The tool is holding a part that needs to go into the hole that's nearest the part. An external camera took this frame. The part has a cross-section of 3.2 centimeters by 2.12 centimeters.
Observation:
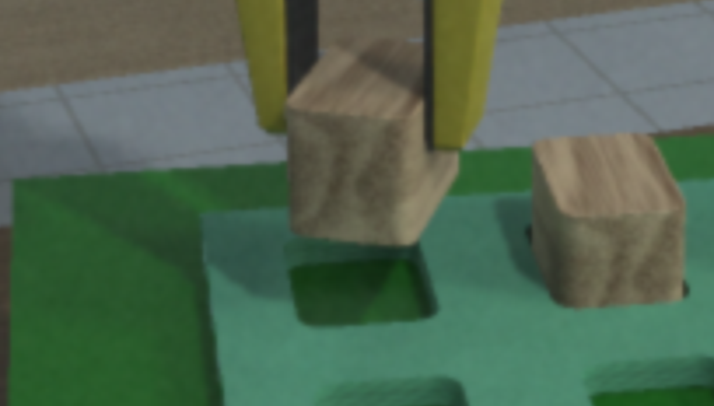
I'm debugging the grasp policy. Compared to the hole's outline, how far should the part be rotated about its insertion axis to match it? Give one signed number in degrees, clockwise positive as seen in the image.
-23°

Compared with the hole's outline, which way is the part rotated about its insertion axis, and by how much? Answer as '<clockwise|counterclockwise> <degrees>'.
clockwise 23

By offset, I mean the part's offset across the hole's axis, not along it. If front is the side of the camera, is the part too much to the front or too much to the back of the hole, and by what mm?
Too much to the front, 4.7 mm.

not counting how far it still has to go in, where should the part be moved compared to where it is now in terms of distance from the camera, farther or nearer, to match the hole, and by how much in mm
farther, 4.7 mm

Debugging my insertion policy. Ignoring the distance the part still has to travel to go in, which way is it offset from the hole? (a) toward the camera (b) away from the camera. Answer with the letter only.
a

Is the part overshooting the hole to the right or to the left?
right

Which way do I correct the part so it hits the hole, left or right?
left

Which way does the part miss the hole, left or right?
right
